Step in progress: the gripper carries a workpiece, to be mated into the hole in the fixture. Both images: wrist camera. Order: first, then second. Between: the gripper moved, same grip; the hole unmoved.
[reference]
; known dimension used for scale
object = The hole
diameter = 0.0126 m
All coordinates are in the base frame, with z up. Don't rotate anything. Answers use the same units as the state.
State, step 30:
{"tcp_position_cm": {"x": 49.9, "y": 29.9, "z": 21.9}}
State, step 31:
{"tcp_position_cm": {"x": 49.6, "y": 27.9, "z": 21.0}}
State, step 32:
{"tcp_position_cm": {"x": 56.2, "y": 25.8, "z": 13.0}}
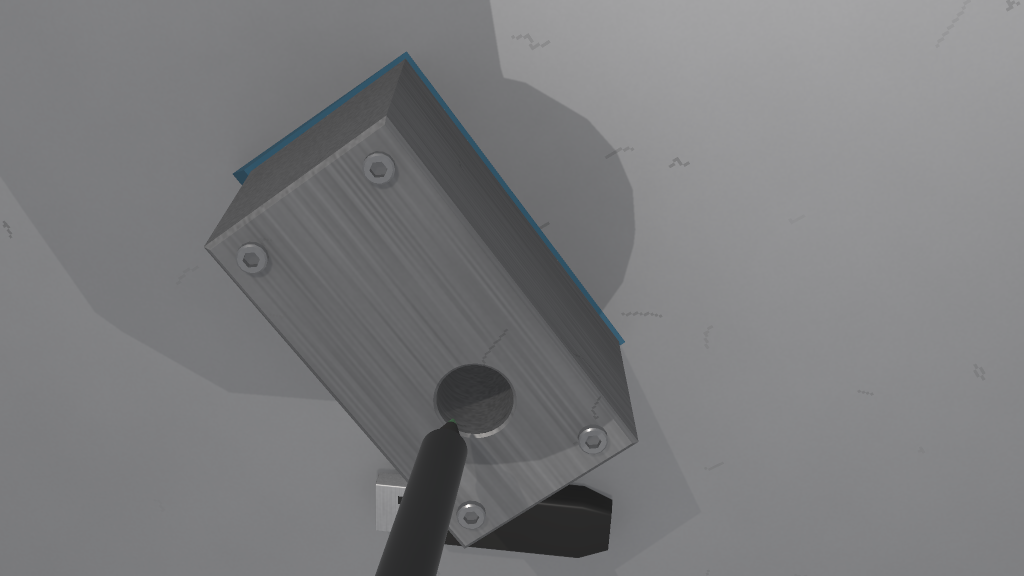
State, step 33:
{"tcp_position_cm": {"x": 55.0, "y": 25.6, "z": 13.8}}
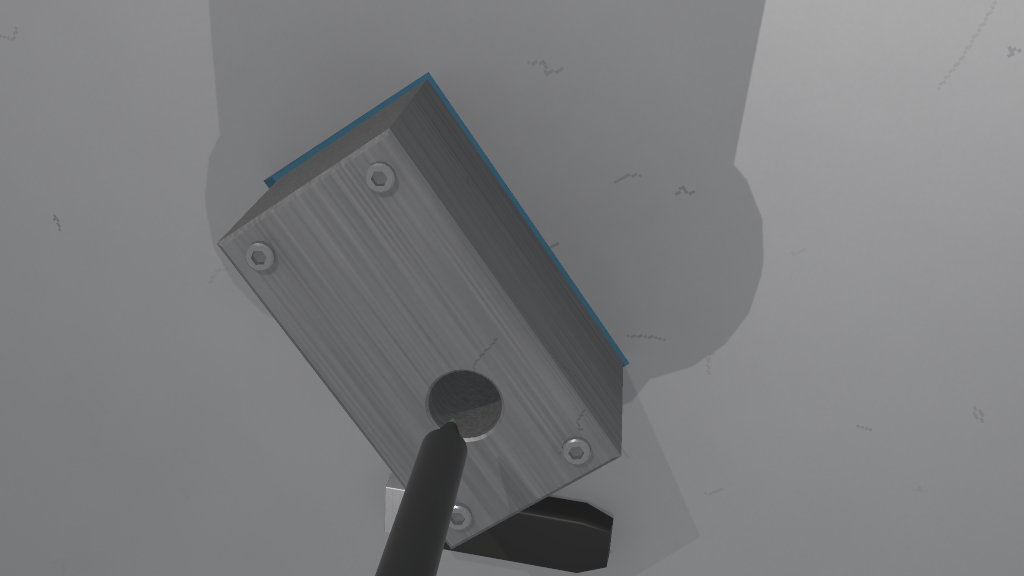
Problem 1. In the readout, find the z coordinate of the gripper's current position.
13.8 cm

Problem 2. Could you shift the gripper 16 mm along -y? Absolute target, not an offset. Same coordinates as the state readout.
{"x": 55.0, "y": 24.0, "z": 13.8}
